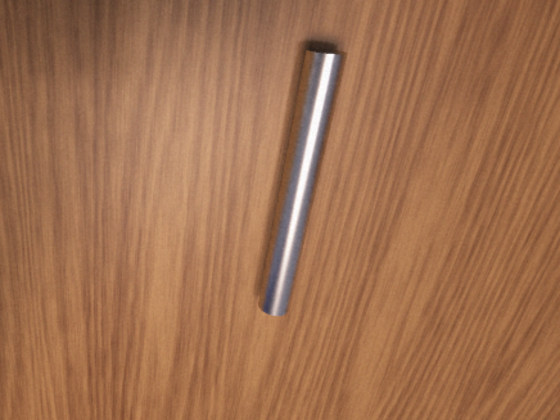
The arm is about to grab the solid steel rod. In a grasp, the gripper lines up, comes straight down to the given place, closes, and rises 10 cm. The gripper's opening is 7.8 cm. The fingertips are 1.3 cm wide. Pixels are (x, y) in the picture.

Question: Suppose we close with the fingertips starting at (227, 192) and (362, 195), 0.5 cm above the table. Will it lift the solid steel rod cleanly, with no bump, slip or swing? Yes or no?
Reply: Yes
